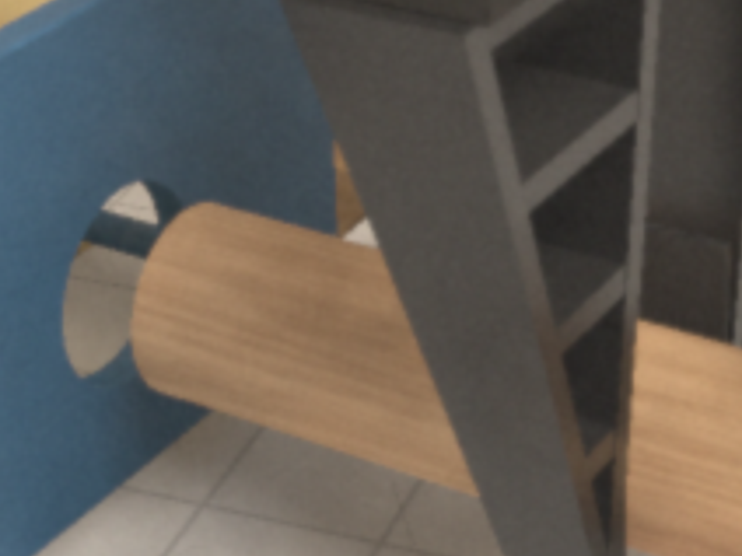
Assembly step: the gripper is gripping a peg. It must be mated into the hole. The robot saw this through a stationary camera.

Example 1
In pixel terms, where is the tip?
[189, 297]
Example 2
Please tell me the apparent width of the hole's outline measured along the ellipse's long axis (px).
214 px
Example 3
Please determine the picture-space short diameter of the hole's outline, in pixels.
116 px
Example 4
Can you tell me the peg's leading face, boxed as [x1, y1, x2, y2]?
[131, 203, 243, 391]
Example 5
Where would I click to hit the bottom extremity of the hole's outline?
[97, 387]
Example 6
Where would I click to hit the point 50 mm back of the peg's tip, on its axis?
[599, 421]
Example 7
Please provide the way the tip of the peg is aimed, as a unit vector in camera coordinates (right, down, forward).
[-0.81, -0.18, 0.55]
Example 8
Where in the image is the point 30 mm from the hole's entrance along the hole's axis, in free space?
[355, 353]
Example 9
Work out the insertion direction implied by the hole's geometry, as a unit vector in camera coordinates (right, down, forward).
[-0.81, -0.18, 0.55]
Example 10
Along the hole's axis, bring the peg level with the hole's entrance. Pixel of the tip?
[127, 278]
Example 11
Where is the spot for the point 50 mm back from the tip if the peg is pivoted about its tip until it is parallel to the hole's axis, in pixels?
[599, 421]
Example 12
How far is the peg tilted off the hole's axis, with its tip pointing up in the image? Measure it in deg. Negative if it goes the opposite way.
0
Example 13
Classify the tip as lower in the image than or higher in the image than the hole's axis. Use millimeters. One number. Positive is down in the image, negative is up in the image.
-0.6
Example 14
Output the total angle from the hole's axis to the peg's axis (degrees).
0°
